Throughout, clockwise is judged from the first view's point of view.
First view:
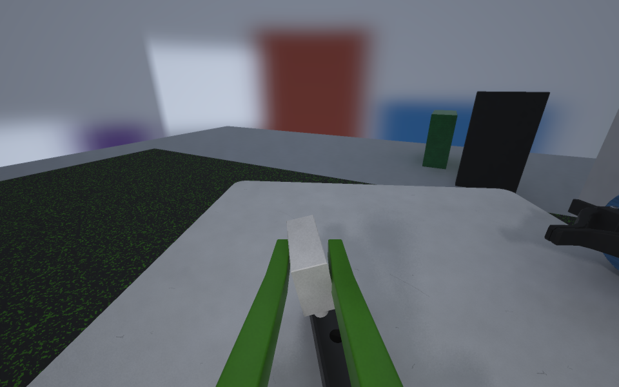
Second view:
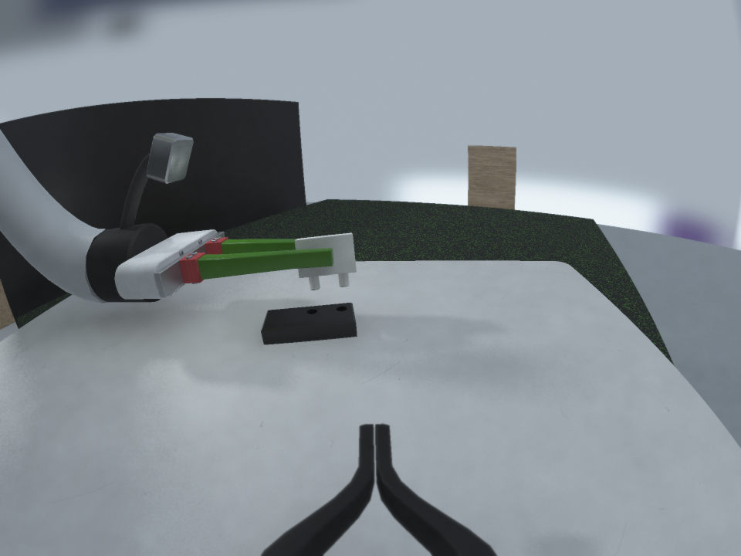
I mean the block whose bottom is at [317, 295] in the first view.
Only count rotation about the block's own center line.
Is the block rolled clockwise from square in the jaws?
No
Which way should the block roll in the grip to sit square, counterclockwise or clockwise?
Clockwise
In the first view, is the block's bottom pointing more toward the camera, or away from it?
Away
